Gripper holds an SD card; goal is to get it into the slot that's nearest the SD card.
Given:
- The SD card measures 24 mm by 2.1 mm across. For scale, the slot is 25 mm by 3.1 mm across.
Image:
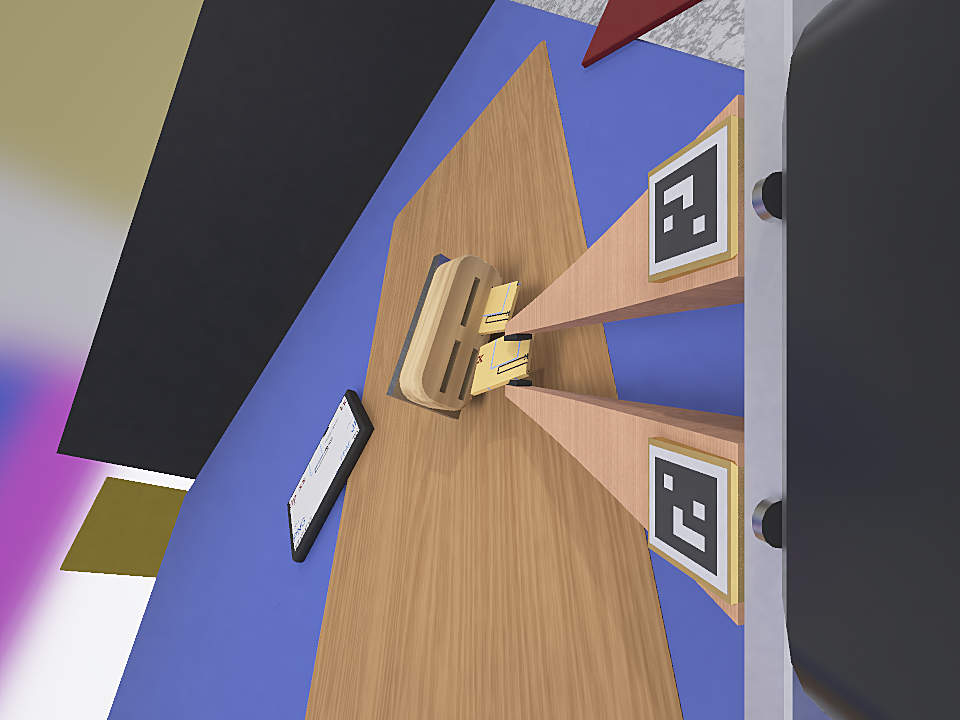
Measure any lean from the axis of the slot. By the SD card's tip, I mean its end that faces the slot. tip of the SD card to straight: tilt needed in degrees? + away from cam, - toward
+7°

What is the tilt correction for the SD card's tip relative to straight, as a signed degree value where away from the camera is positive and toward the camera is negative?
+7°

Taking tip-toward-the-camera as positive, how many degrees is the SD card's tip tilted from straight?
7 degrees

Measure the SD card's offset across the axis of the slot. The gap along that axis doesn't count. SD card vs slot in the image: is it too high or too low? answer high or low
high

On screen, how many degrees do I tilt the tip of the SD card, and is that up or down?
15°, up

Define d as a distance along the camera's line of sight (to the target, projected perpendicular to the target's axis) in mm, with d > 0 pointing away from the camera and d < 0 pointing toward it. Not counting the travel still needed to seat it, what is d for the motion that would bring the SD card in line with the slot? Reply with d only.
2.6

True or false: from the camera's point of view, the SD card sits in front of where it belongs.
True

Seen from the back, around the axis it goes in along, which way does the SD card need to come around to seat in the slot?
Counterclockwise

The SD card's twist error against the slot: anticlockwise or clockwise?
The twist error is clockwise.

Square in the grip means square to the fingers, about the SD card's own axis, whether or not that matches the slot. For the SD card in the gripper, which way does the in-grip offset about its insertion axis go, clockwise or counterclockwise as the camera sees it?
clockwise

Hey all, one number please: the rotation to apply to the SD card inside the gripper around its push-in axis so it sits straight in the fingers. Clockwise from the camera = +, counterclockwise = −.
-29°

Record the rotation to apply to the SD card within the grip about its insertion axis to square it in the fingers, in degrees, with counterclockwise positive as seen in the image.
+29°
